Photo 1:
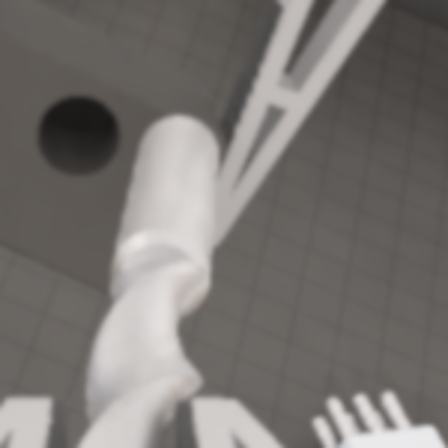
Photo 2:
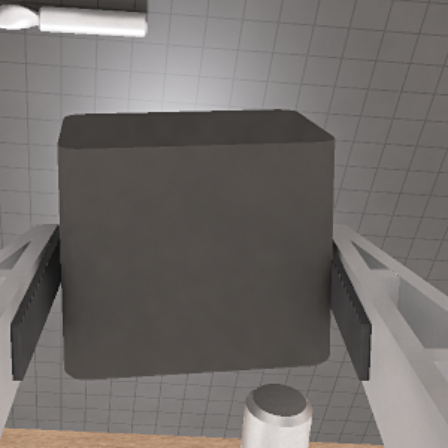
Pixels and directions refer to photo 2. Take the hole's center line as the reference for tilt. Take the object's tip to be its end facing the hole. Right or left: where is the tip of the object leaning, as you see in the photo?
right
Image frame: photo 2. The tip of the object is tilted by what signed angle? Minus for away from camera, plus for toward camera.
+4°
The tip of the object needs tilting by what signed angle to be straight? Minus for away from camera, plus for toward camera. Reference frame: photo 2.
-4°
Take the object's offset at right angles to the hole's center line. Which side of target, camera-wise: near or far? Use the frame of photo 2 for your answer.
Near.
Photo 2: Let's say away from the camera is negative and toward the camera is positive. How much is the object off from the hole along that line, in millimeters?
+3.7 mm
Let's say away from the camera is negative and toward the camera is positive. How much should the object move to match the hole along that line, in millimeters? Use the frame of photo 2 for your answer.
-3.7 mm
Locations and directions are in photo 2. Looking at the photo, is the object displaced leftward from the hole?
No
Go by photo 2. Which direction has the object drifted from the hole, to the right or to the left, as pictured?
It has drifted to the right.
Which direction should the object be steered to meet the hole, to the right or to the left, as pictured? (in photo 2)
It should be steered to the left.
